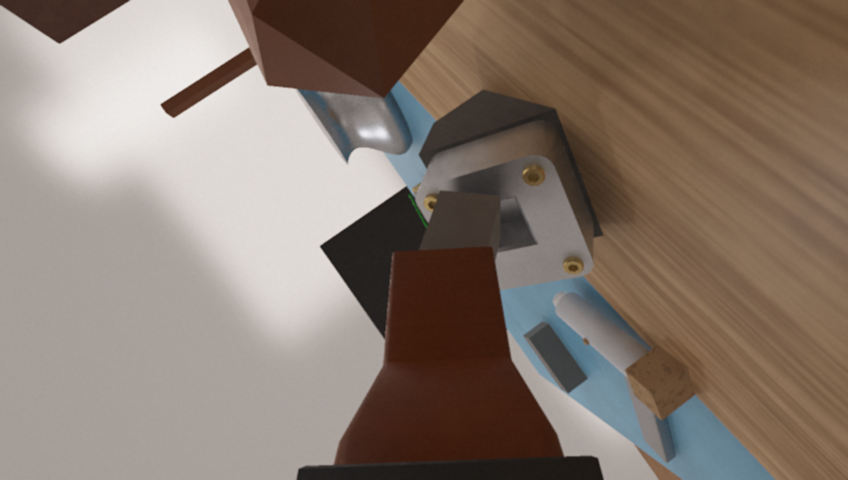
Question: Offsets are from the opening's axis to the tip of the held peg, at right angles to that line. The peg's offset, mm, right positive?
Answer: -8.0 mm

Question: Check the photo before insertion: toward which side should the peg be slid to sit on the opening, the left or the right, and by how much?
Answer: The right, 8.0 mm

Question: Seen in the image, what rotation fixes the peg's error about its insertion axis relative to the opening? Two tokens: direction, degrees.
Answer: anticlockwise 23

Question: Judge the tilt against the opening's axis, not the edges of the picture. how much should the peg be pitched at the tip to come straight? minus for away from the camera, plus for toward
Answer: -6°

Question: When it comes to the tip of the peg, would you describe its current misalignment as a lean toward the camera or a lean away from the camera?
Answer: Toward

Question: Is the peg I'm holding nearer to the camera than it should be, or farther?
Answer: It's nearer than it should be.

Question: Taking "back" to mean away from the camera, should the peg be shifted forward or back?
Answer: back

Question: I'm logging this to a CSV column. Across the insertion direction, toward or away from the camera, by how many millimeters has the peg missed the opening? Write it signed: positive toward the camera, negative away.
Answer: 7.0
